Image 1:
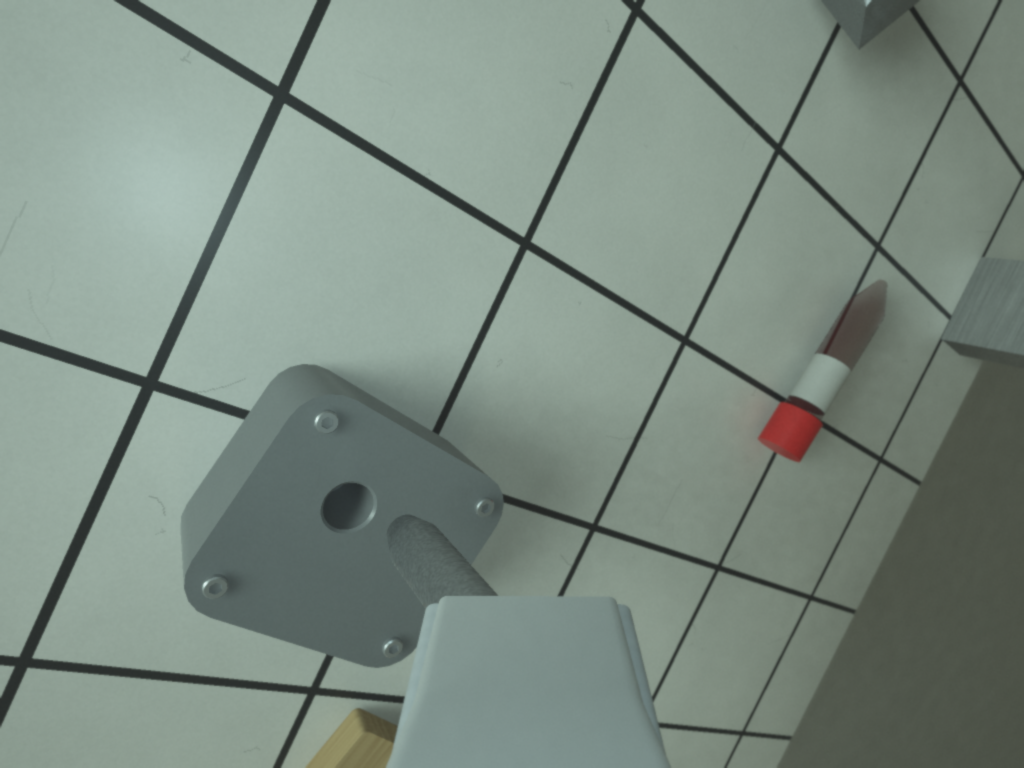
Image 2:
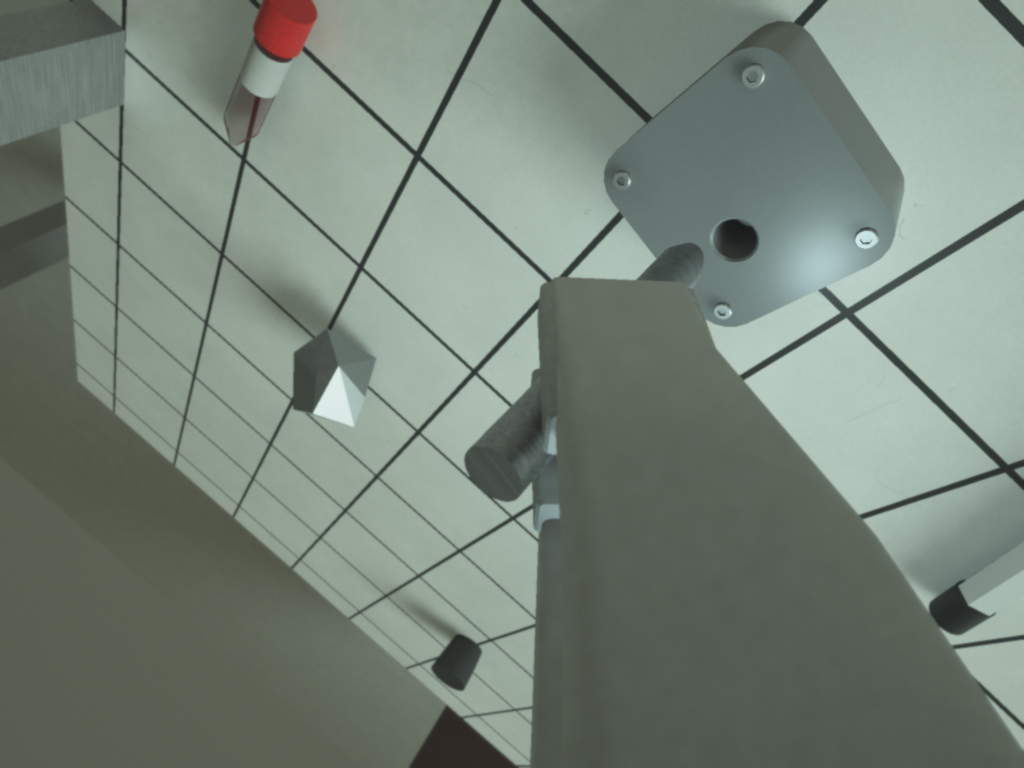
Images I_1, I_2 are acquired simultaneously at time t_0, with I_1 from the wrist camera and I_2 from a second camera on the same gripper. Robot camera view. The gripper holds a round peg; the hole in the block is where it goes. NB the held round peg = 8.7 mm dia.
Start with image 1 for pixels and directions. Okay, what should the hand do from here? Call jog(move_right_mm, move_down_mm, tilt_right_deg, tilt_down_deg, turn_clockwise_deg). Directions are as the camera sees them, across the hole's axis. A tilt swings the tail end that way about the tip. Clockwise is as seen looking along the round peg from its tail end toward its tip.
jog(-5.9, -0.1, -4, -3, 0)
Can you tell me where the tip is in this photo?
(403, 530)
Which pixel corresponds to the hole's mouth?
(349, 507)
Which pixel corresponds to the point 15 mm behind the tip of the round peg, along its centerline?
(443, 579)
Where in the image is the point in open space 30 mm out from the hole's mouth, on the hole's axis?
(404, 600)
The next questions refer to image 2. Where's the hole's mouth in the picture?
(734, 240)
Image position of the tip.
(689, 256)
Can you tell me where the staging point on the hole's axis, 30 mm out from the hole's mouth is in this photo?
(690, 313)
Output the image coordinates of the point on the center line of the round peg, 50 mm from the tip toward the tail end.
(570, 388)
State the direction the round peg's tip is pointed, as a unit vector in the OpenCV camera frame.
[0.53, -0.52, 0.67]
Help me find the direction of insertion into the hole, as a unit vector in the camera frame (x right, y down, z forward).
[0.48, -0.58, 0.66]
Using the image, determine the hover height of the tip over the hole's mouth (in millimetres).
11.9 mm
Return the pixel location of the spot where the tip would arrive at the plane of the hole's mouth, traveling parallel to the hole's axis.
(706, 231)
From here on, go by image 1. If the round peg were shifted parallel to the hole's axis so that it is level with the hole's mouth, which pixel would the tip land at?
(382, 500)
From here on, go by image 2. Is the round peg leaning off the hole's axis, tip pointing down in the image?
Yes
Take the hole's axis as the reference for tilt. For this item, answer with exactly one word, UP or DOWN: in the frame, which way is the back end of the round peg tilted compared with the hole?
UP
